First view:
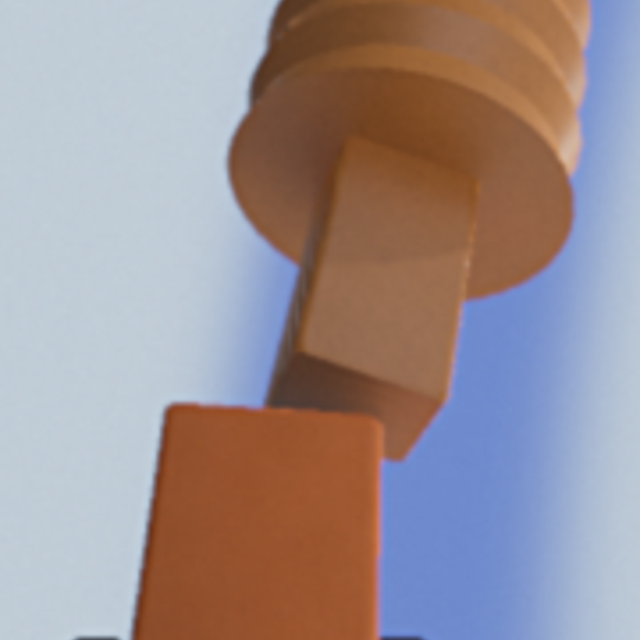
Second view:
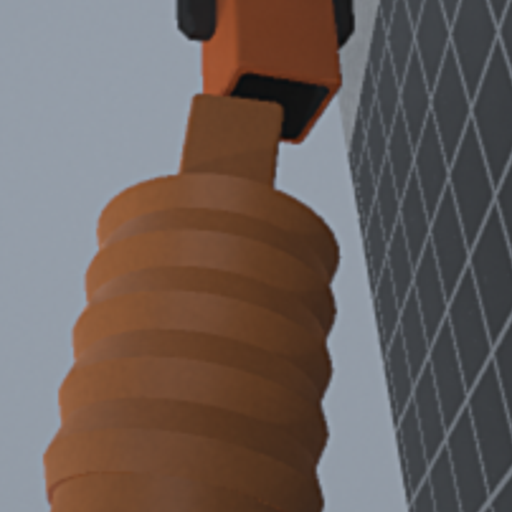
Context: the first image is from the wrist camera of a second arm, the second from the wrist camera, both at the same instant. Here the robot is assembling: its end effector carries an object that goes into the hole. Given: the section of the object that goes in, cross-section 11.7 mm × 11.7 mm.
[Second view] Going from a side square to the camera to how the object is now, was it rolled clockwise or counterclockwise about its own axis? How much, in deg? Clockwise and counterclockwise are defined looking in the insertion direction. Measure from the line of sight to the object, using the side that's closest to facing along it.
0 degrees
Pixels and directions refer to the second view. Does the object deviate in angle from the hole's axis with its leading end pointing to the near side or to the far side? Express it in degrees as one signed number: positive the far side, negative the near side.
+3
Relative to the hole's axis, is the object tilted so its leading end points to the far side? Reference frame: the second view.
yes
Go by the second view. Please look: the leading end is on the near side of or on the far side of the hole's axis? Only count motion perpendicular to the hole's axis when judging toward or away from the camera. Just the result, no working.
near side
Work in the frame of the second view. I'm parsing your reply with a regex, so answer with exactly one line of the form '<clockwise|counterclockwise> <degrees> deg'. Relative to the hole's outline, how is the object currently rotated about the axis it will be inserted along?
counterclockwise 14 deg
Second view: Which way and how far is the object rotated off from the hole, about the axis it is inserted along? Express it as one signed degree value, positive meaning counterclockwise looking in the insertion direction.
+14°
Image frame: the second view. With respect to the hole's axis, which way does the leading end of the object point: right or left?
right
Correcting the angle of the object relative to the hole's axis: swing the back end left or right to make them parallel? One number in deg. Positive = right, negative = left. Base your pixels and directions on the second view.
+9
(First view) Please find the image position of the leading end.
(350, 409)
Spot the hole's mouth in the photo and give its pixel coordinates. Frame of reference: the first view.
(273, 456)
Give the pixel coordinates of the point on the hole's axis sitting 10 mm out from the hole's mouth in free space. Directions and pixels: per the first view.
(283, 329)
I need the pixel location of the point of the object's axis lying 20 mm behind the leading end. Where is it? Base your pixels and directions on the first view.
(395, 190)
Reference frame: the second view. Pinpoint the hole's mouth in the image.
(270, 107)
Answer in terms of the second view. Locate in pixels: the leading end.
(234, 125)
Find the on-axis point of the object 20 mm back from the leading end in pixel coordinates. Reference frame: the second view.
(215, 254)
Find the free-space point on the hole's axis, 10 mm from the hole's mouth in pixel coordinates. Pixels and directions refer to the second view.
(275, 169)
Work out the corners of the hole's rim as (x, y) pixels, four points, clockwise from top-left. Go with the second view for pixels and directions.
(242, 71), (333, 87), (296, 141), (212, 127)
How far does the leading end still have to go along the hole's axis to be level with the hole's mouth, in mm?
3.9 mm
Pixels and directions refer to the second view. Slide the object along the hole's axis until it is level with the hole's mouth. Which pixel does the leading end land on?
(233, 101)
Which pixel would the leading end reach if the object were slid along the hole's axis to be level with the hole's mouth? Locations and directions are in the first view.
(348, 462)
